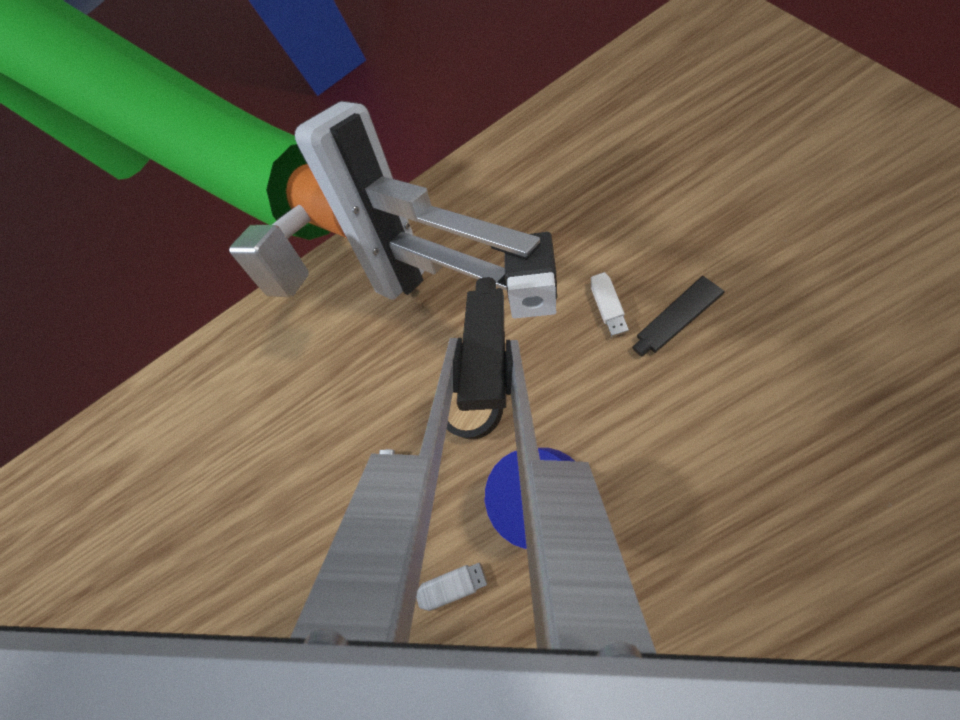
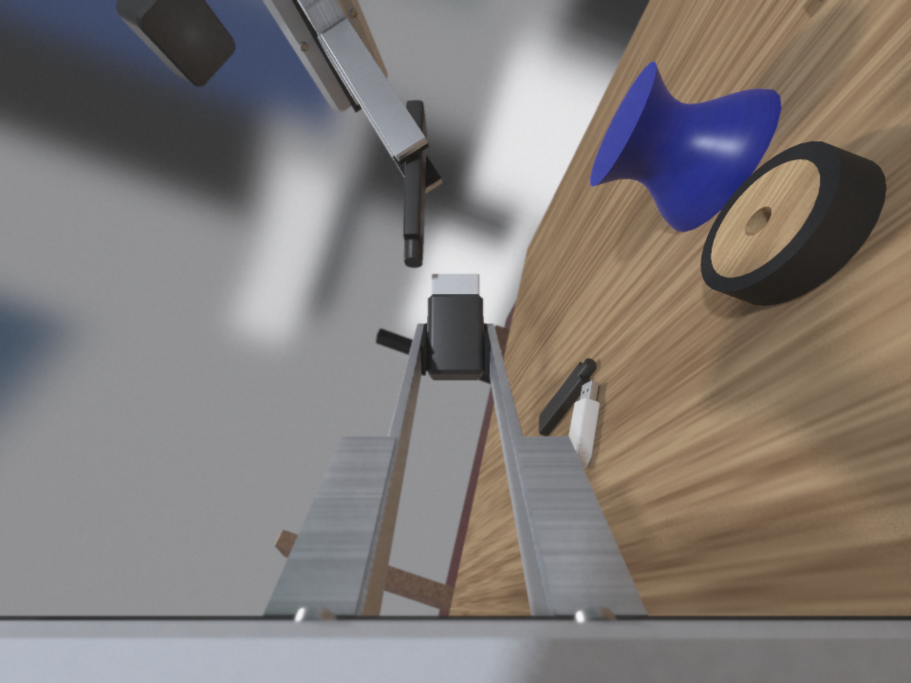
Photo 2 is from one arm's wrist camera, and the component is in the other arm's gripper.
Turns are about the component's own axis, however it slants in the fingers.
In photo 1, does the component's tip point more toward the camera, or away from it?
away

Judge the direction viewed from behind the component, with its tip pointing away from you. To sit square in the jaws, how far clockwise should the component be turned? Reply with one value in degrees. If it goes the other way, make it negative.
10.4

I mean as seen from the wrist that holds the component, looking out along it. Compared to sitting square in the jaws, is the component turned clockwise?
no
